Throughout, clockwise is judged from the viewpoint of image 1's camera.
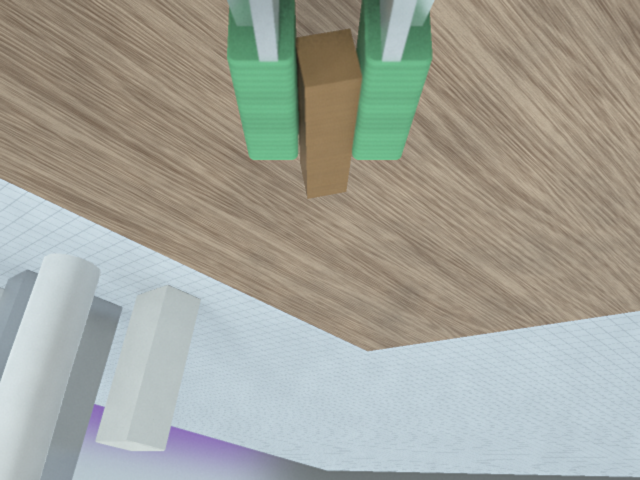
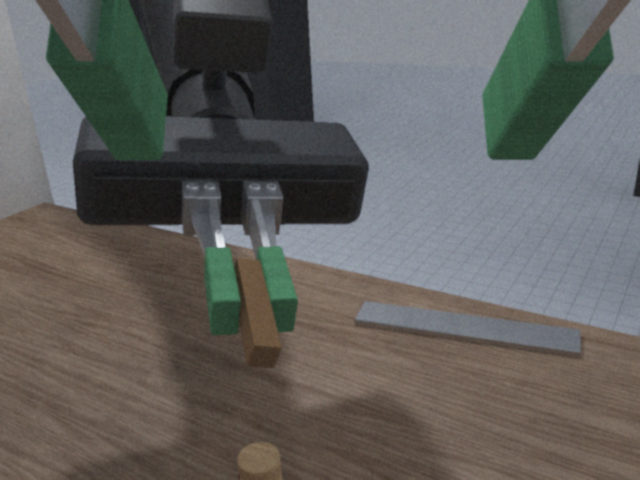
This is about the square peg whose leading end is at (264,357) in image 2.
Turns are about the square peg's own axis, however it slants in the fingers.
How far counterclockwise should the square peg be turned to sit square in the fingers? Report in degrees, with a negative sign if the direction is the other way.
-11

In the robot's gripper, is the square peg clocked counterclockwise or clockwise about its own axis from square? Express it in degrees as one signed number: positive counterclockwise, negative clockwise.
+11
